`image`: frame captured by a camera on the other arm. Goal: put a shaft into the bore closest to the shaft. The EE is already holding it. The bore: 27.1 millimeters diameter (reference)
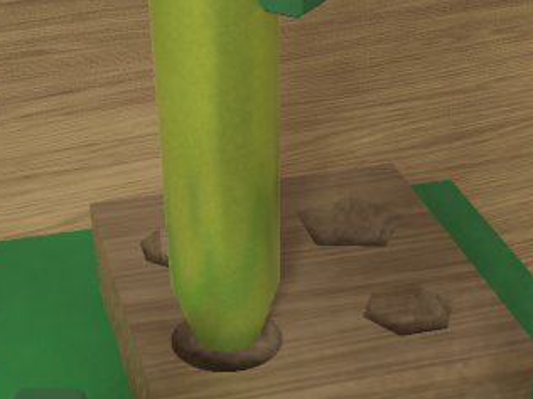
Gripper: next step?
It's lined up and straight, so guide it straight in.
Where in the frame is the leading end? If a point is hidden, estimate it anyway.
(227, 332)
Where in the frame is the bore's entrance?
(226, 339)
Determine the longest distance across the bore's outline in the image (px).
111 px
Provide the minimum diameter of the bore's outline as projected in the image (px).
64 px
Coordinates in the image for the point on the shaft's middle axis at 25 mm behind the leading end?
(223, 241)
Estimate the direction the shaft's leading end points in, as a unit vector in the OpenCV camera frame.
[-0.01, 0.76, 0.65]
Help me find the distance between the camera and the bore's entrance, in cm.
27.6 cm
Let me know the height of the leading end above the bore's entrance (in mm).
1.6 mm
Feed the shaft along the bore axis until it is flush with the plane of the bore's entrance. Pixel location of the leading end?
(227, 338)
